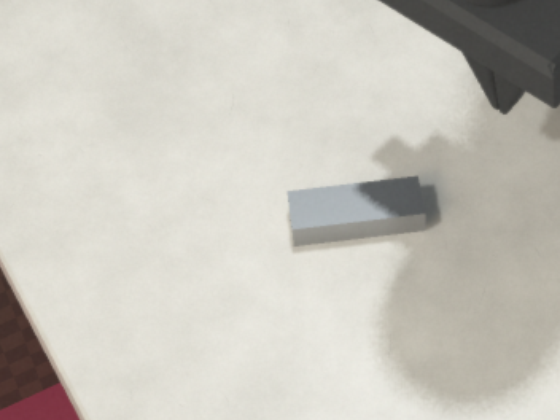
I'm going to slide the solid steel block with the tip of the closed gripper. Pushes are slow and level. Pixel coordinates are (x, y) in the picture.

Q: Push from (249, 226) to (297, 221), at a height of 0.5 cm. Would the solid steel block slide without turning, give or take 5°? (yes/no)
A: yes
